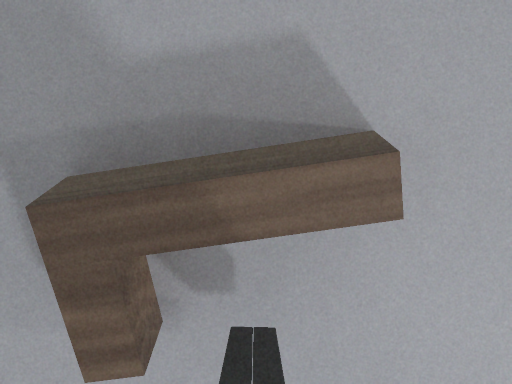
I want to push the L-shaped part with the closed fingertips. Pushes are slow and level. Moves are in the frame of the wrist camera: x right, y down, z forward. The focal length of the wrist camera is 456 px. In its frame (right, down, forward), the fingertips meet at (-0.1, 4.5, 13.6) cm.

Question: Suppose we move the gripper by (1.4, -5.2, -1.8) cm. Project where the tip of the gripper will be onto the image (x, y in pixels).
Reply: (305, 166)

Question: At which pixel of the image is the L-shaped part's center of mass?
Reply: (186, 226)

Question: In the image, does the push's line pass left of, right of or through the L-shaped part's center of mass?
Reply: Right of it

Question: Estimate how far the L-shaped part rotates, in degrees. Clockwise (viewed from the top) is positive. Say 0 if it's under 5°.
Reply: -21
